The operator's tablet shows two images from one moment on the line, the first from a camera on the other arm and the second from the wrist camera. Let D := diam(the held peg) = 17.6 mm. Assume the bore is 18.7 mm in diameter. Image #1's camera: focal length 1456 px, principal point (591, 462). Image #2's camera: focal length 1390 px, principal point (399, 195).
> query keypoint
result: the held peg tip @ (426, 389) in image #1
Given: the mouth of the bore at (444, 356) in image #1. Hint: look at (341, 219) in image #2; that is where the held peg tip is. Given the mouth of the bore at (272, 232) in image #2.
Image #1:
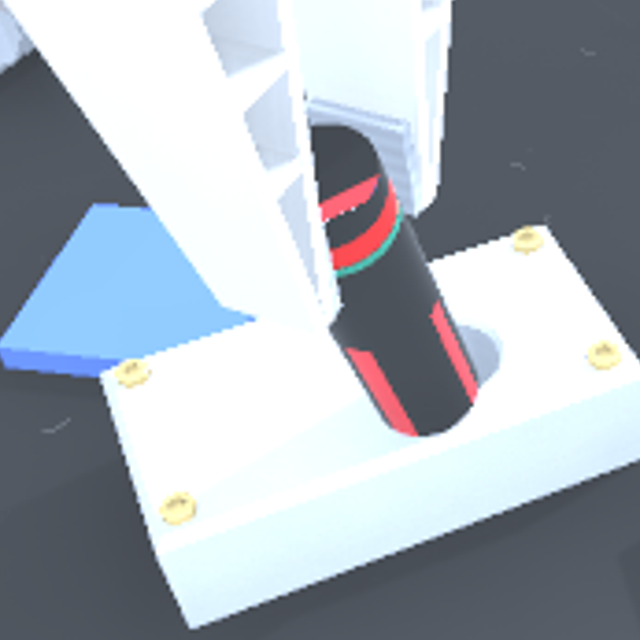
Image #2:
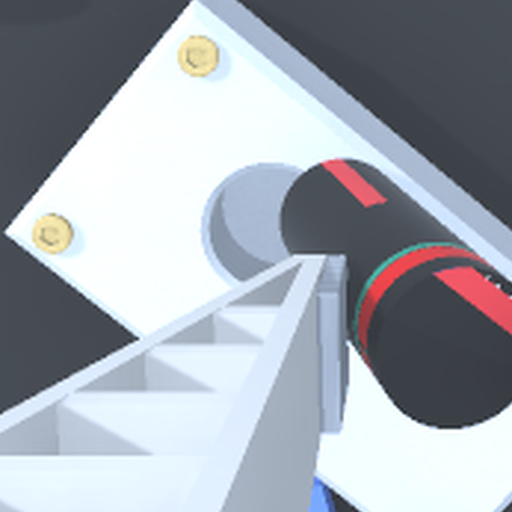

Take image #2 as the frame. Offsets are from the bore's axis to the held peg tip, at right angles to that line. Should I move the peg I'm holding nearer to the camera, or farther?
I should move it farther.

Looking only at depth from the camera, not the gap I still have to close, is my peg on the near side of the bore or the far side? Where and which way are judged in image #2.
It's on the near side.

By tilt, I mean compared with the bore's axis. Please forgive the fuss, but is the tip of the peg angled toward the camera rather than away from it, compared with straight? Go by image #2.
No

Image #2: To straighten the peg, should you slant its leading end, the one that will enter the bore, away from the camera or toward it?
toward

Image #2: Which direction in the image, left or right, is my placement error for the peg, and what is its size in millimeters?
Right, 8.7 mm

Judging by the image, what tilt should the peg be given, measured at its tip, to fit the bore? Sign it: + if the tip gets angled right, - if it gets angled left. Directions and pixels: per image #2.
15°

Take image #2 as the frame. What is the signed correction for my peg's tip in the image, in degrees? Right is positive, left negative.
15°

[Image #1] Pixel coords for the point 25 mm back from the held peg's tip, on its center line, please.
(383, 307)

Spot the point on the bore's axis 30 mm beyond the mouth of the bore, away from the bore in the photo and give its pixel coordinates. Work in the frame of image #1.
(417, 217)

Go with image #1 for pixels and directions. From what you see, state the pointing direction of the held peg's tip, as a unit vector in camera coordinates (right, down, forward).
[0.16, 0.44, 0.88]

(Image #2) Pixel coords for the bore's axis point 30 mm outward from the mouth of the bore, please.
(245, 300)

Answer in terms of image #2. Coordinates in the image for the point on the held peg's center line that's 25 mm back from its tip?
(384, 266)

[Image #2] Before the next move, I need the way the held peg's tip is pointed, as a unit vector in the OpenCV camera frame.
[-0.26, -0.22, 0.94]

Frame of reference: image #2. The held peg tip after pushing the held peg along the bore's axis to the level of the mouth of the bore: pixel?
(342, 214)

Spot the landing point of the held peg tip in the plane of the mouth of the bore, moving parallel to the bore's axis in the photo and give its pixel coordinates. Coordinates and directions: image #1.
(429, 400)

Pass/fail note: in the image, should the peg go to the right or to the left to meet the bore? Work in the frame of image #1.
To the right

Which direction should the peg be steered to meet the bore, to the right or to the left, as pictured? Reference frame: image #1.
It should be steered to the right.
